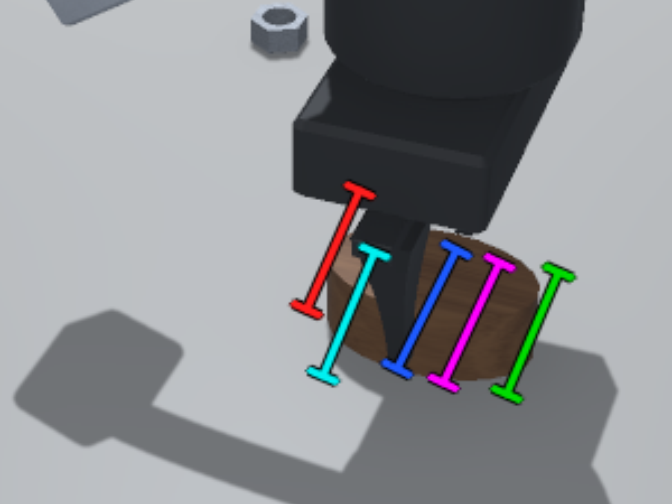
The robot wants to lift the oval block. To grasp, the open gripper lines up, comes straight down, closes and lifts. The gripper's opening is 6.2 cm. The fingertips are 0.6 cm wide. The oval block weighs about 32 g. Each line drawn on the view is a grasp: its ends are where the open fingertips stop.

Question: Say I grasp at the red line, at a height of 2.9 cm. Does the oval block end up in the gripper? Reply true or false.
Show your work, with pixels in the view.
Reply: Open fingertips: (306, 309) and (359, 190)
Way in: clear.
Between the pads: nothing. They close 0.4 cm short of it.
Answer: false
